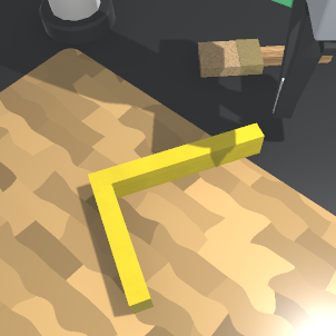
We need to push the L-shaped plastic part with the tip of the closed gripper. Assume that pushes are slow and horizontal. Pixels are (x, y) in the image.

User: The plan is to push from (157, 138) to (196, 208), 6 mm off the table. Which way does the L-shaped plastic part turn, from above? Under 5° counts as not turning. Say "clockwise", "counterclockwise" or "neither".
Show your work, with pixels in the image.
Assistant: In the image, it goes mostly down.
The center of mass is at (157, 193). Projected to the push's height, it's at (158, 197).
The push's line passes right of the center of mass.
Pushing down, right of the center of mass, turns it clockwise.
Answer: clockwise
